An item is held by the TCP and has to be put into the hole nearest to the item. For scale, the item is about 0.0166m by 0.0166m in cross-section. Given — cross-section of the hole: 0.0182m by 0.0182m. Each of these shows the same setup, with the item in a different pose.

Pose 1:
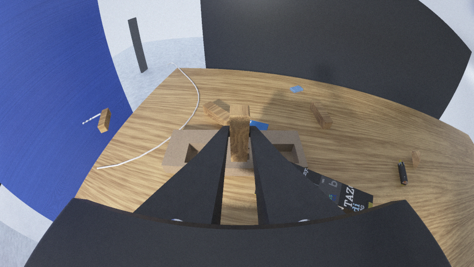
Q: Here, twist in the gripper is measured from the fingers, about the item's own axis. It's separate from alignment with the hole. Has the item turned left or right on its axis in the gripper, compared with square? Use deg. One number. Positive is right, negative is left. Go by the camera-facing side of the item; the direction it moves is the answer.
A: 0

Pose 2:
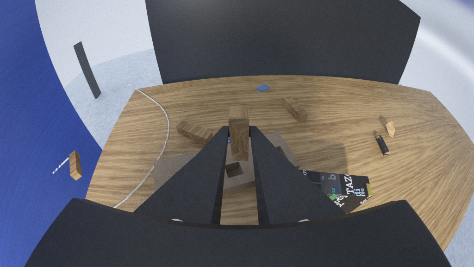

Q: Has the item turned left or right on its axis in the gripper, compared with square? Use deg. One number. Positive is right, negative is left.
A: 0

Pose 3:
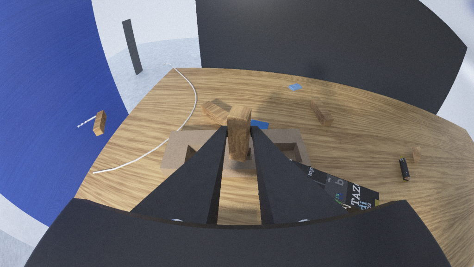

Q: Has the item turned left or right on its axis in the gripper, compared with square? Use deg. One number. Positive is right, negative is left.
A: -16

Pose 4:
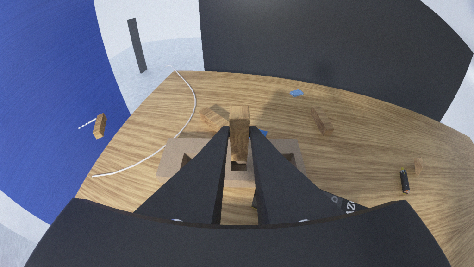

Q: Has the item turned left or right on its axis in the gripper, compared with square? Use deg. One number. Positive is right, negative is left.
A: 0
